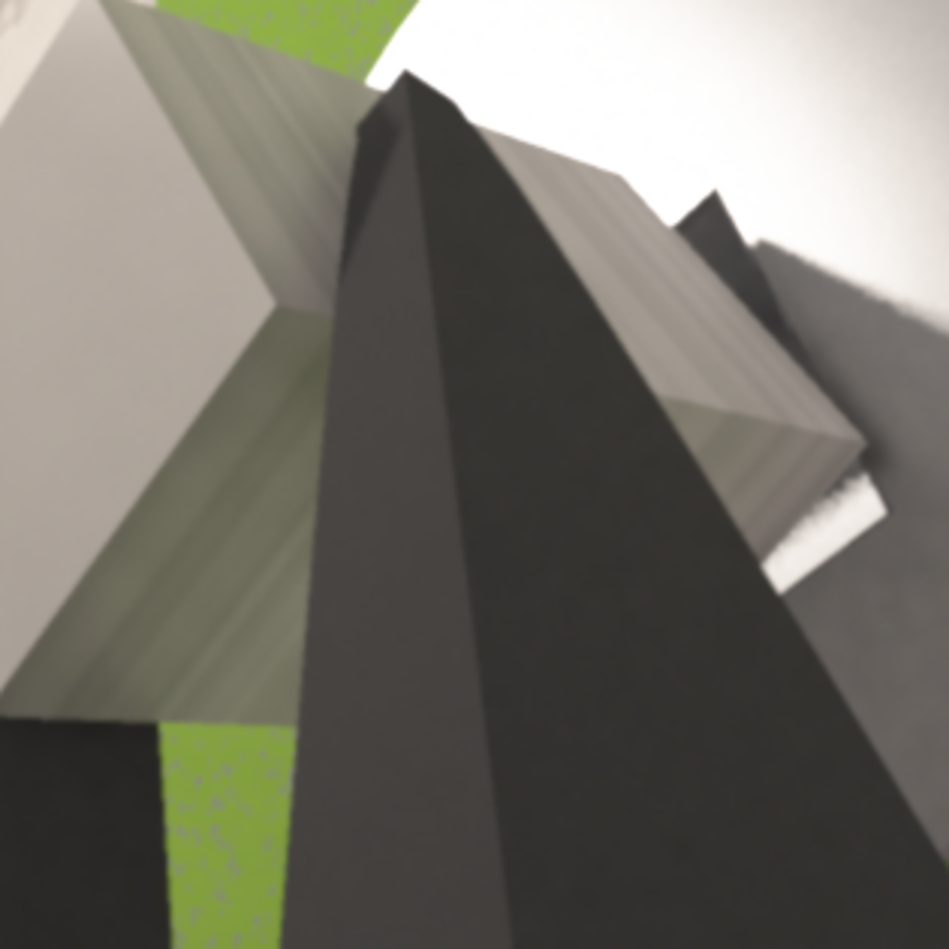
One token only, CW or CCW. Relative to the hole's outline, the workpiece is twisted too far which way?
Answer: CCW
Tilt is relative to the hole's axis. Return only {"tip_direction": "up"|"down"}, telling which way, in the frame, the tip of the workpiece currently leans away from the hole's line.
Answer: {"tip_direction": "up"}
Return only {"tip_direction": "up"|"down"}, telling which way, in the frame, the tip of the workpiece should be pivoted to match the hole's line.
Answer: {"tip_direction": "down"}
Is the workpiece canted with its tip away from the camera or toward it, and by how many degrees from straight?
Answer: Tip away from the camera, 8°
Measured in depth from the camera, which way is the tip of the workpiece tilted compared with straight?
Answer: Away from the camera
